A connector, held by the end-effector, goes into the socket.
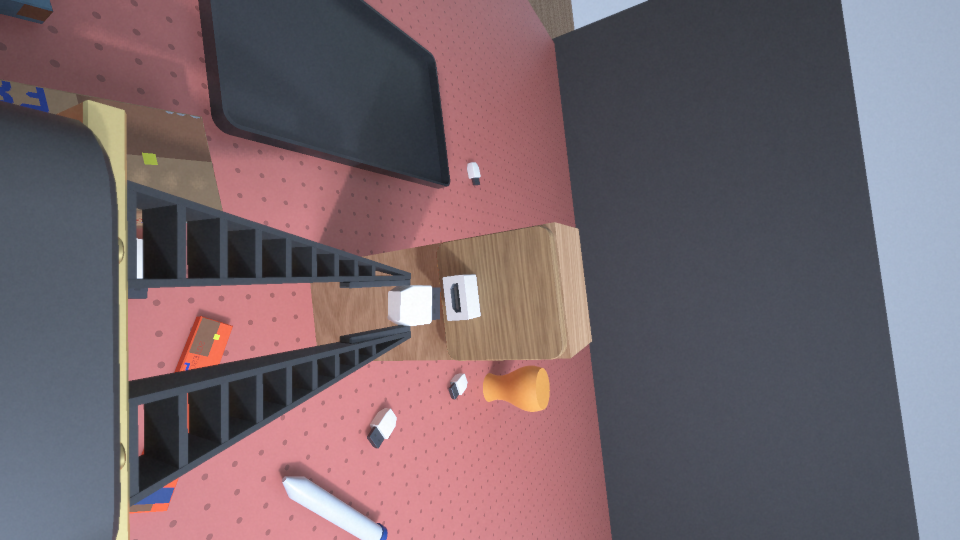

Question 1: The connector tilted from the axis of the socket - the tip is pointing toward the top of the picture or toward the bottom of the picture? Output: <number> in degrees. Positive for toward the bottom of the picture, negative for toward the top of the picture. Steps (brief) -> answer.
Tip at [436, 303]
20 mm back along its center line: [406, 305]
If it were straight, that would be at [408, 307]
The difference has a component of 3.1 px toward the top of the picture
At about 2.48 px/mm, that's 3.1 / 2.48 = 1.2 mm
Its back end leans asin(1.2 / 20) = 3° that way, so its tip points toward the bottom of the picture
So: +3
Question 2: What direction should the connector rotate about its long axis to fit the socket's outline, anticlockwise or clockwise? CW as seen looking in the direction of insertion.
Anticlockwise
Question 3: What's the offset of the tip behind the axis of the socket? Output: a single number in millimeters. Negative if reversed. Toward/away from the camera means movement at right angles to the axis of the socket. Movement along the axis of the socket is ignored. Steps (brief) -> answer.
Tip at [436, 303], socket at [455, 298]
Gap along the axis ≈ 17.8 mm
Pushed straight in, it lands at [457, 299]
Its miss has a component of 1.4 px toward the viewer
Scale that way ≈ 1.75 px/mm
Offset = 1.4 / 1.75 = 0.8 mm
So: -0.8
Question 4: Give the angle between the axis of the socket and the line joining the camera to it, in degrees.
32°
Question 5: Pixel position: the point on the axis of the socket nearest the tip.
[434, 301]
